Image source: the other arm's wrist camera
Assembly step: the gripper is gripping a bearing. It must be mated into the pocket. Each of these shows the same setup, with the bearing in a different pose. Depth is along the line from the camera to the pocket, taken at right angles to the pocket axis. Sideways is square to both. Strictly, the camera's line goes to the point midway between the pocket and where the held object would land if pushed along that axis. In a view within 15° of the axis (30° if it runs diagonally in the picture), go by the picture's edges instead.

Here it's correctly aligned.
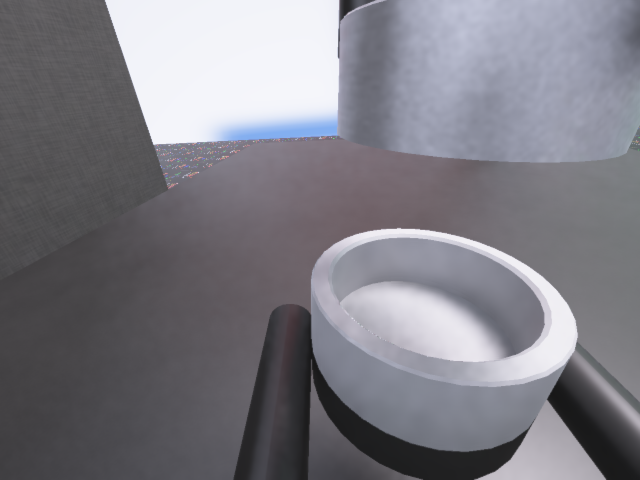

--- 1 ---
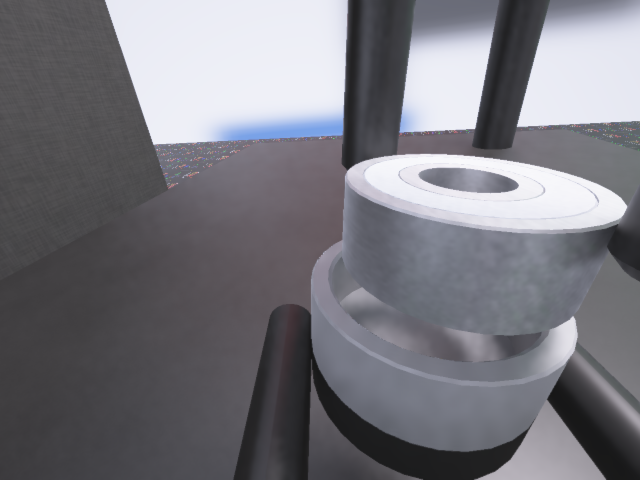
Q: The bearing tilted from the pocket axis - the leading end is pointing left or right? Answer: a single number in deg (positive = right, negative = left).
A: -0.1
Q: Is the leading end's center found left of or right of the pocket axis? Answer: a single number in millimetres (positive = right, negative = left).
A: 2.2
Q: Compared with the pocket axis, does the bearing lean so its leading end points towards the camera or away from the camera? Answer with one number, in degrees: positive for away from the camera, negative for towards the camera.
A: 0.0
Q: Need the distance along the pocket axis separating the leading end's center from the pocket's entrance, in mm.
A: 6.2 mm

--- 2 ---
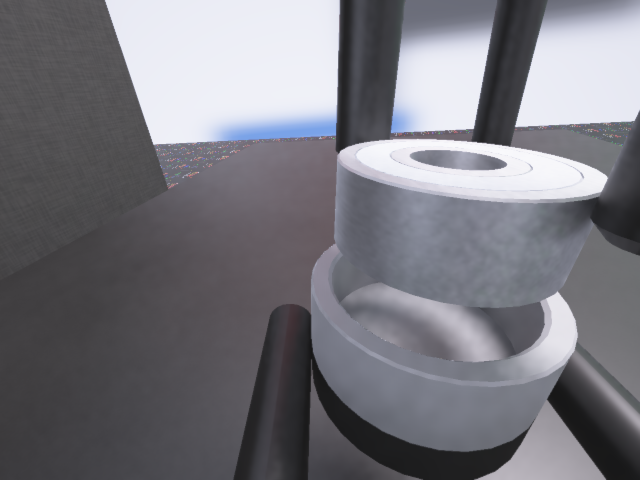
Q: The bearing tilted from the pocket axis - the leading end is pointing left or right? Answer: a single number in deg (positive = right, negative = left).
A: -0.7
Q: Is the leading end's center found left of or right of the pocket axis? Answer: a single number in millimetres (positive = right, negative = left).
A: 0.0
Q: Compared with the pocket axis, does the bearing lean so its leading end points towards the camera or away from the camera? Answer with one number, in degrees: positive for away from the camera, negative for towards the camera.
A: 0.2
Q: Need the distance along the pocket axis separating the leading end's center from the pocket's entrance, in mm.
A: 8.7 mm

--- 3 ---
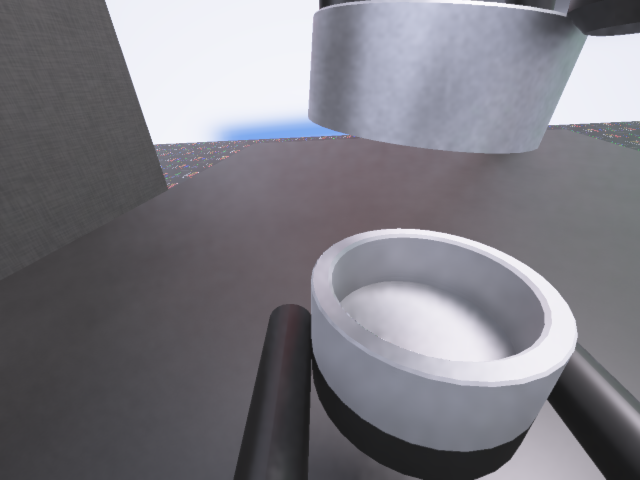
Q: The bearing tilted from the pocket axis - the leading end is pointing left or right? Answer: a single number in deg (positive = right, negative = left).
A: -5.0
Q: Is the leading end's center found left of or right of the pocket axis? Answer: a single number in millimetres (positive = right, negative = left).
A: -7.0
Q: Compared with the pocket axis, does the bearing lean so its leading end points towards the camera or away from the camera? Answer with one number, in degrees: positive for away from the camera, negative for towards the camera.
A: 1.3
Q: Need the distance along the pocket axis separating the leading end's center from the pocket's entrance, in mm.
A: 26.5 mm

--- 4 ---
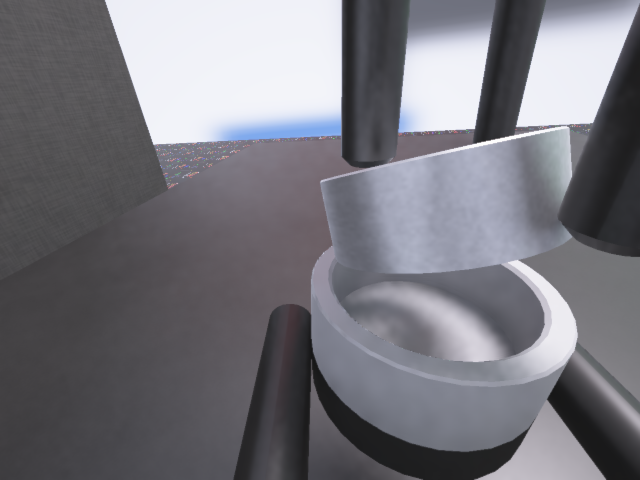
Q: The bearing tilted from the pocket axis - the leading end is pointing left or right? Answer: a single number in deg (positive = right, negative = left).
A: 18.2
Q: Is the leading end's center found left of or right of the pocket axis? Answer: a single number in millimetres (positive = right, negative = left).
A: -0.1
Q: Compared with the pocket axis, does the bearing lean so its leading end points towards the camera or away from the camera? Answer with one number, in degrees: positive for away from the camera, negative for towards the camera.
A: -11.0
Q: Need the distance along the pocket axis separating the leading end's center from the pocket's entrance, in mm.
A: 8.8 mm
